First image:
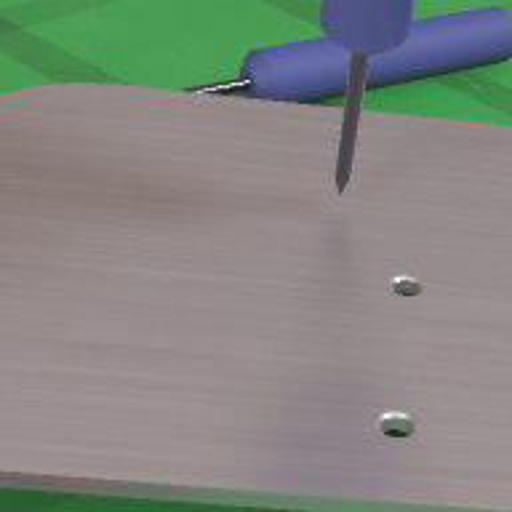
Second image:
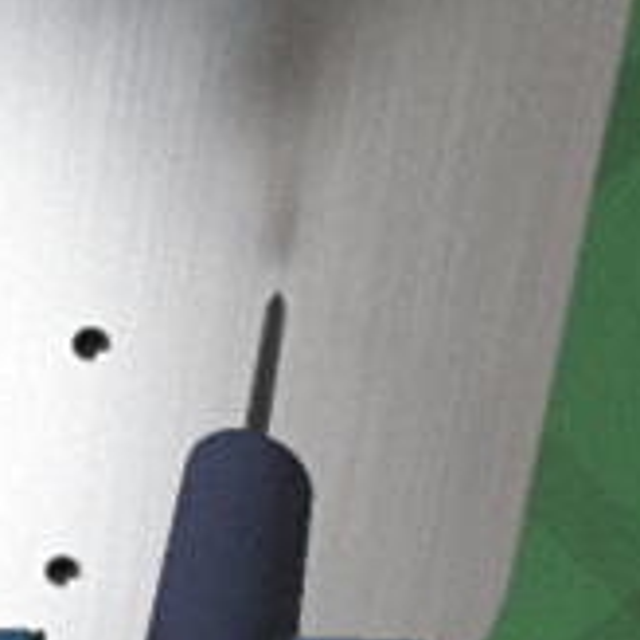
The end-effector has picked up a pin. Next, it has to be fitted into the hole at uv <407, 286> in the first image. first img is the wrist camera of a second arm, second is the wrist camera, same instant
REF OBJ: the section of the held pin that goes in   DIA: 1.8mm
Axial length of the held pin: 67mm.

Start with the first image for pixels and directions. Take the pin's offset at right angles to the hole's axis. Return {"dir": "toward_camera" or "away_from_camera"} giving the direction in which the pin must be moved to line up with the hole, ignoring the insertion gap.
{"dir": "toward_camera"}
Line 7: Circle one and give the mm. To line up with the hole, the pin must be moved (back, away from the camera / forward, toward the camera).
Forward, toward the camera, 15 mm
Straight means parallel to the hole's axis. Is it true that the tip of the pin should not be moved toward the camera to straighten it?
No
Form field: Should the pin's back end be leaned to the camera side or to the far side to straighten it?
The back end should be leaned 14° to the far side.
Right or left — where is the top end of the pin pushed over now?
It is pushed over to the right.
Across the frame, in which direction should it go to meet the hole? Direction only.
right
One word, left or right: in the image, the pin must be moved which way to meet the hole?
right
